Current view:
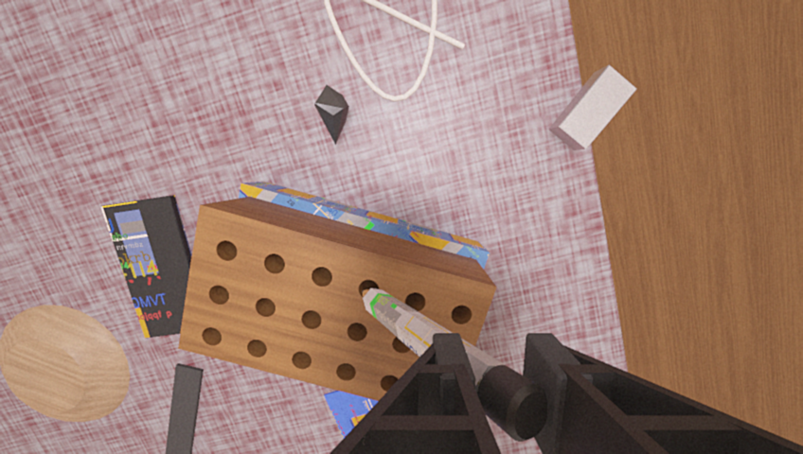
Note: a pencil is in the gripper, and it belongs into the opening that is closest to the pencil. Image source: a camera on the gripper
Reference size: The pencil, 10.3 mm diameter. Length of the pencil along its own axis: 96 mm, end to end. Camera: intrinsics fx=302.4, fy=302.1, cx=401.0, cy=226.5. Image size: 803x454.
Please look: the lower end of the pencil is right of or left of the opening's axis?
left
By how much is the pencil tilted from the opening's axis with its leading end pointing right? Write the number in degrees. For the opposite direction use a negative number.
-22
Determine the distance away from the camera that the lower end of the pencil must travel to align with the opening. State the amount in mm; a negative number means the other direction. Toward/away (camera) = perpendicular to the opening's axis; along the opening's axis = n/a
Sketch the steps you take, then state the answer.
Leading end at [363, 291], opening at [368, 289]
Gap along the axis ≈ 15.0 mm
Pushed straight in, it lands at [367, 279]
Its miss has a component of 8.7 px toward the camera
Scale that way ≈ 1.83 px/mm
Offset = 8.7 / 1.83 = 4.8 mm
So: 4.8
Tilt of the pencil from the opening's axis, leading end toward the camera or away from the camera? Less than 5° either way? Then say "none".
away
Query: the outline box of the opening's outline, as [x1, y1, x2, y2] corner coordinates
[358, 279, 379, 299]
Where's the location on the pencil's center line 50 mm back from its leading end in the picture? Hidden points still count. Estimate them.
[412, 327]
